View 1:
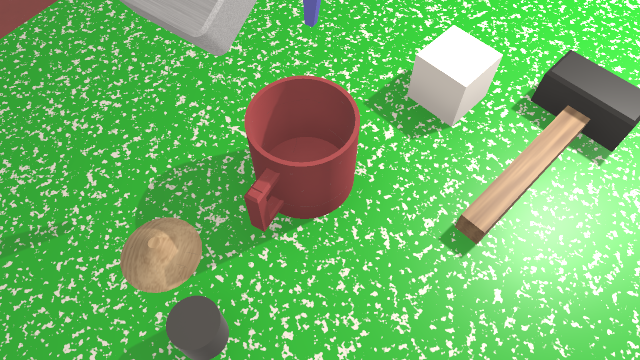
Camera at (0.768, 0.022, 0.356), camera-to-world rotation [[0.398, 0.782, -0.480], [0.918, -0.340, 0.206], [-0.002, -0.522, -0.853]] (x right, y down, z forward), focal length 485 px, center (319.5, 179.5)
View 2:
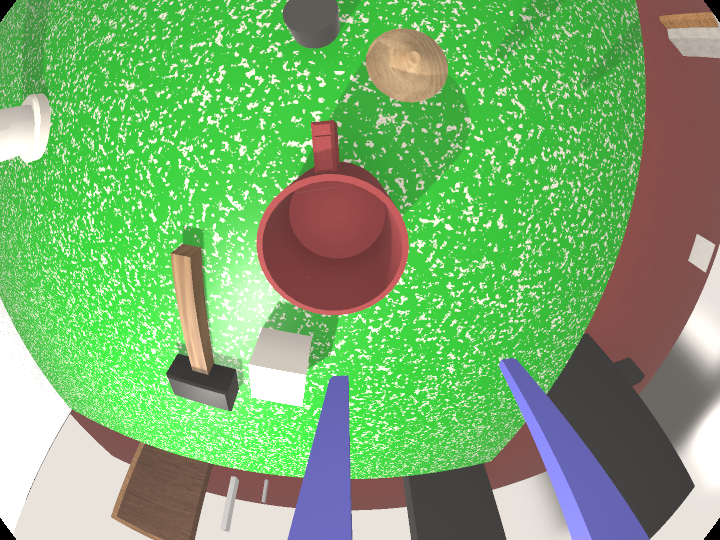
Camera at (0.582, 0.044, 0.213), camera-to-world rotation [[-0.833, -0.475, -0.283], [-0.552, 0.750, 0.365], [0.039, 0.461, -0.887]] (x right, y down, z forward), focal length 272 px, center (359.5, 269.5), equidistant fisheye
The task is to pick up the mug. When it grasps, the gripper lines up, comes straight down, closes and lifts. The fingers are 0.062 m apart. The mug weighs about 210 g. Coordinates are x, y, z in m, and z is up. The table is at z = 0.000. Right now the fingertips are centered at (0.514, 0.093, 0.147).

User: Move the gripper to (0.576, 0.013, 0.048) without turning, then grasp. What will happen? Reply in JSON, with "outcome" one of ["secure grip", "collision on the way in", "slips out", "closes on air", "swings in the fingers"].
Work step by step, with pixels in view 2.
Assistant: Open fingertips: (332, 104) and (437, 106)
Their height above the table: 0.048 m
Way in: clear.
Between the pads: nothing. They close 0.009 m to the side of it.
Answer: {"outcome": "closes on air"}

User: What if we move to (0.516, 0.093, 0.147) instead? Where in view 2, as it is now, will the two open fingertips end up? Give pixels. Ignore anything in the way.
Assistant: (343, 376) and (497, 361)

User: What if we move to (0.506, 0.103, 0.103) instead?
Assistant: (351, 329) and (462, 321)
